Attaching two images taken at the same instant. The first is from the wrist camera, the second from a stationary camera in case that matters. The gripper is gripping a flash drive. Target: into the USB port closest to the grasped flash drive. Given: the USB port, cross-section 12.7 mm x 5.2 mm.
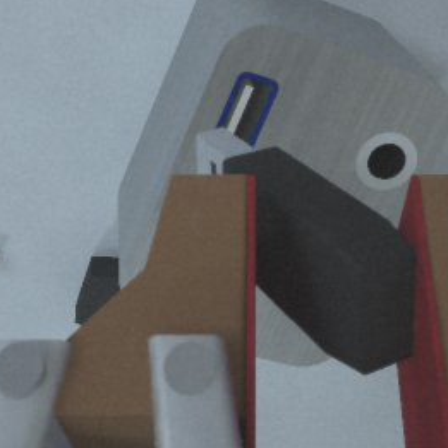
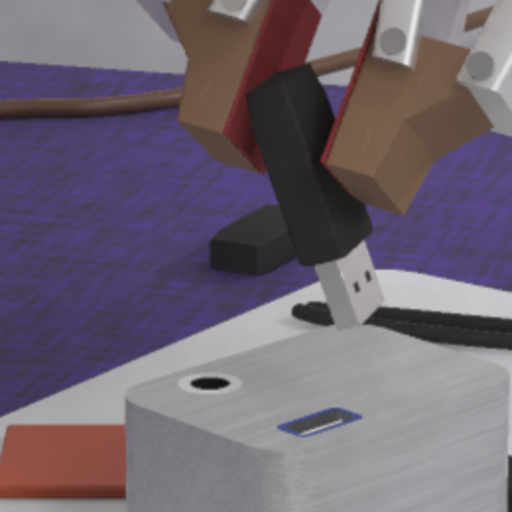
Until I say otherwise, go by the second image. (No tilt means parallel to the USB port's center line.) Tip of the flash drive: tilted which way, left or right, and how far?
19° to the right
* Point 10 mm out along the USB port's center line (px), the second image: [319, 366]
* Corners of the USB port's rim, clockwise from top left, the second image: [281, 427], [335, 409], [357, 417], [303, 434]
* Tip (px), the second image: [361, 316]

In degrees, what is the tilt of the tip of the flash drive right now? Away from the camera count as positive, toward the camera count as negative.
-4°

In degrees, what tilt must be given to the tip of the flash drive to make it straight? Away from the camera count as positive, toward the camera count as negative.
+4°
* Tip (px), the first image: [211, 168]
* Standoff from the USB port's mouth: 20.2 mm

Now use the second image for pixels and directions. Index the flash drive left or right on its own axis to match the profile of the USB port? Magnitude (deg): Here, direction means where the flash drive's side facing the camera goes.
Left, 23 deg
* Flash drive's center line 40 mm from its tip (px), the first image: [377, 302]
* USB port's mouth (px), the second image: [319, 422]
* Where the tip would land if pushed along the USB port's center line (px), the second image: [360, 430]
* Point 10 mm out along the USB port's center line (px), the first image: [253, 141]
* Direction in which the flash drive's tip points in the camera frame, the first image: [-0.48, -0.20, 0.86]

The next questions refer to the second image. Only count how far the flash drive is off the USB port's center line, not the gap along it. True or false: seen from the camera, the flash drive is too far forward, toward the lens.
True
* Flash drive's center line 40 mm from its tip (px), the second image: [282, 91]
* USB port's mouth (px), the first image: [244, 115]
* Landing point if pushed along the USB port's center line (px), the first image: [197, 112]
